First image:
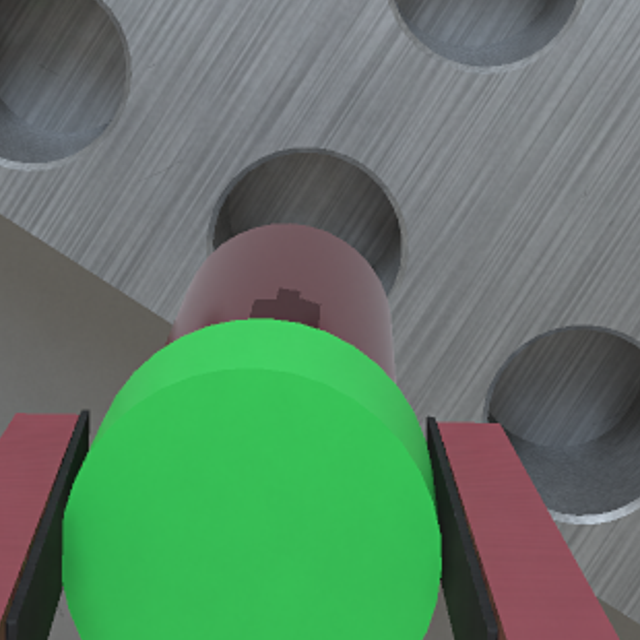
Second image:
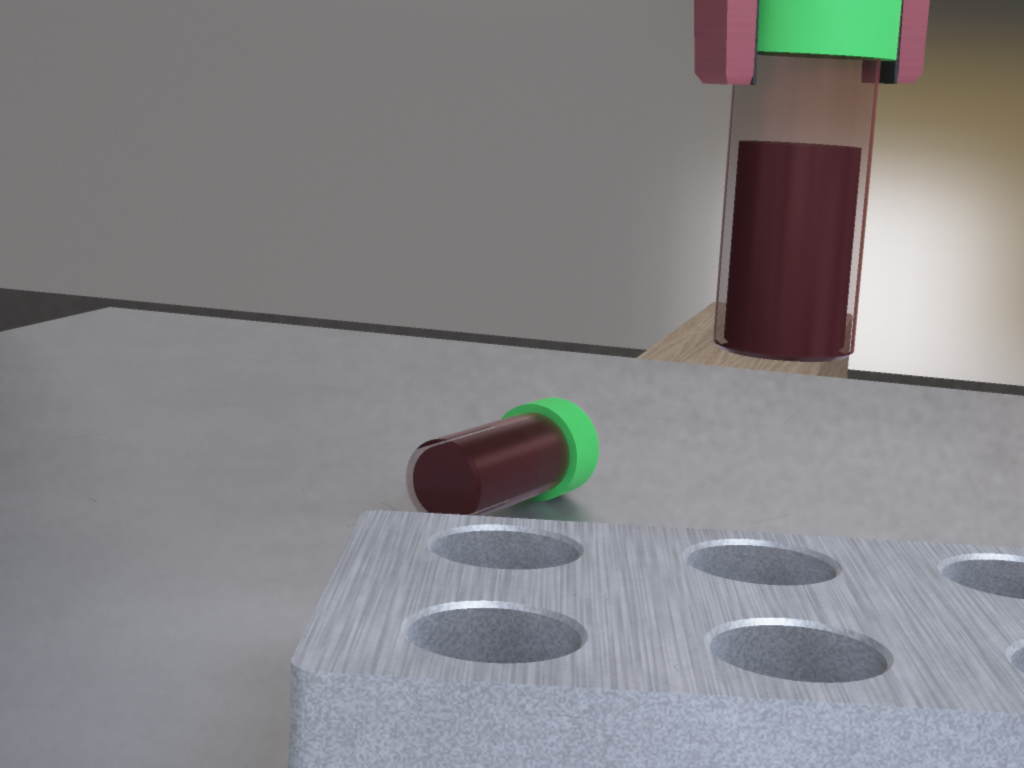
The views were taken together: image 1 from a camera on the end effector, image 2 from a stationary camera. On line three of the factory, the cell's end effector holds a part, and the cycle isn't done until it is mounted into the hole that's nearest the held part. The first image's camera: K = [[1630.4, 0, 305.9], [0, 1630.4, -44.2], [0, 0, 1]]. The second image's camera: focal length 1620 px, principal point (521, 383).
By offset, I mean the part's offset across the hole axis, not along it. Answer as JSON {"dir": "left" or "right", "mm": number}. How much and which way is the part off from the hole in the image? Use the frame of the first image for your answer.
{"dir": "left", "mm": 1}

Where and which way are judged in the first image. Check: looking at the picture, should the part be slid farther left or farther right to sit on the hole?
Farther right

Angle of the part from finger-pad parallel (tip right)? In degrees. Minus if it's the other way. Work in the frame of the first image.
2.9

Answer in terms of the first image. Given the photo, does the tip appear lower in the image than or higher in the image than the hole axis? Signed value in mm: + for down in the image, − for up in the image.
1
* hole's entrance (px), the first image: (307, 247)
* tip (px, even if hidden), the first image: (286, 325)
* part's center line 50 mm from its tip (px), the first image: (263, 475)
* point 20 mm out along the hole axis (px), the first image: (302, 281)
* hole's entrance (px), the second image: (761, 561)
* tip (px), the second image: (782, 350)
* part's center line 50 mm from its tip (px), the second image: (805, 74)
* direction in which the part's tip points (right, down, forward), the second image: [-0.05, 0.98, 0.18]
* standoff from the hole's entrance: 40 mm
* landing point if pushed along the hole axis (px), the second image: (765, 559)
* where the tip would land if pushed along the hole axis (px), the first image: (298, 251)

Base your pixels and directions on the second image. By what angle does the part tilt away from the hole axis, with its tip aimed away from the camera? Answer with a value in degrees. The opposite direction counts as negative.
0.0
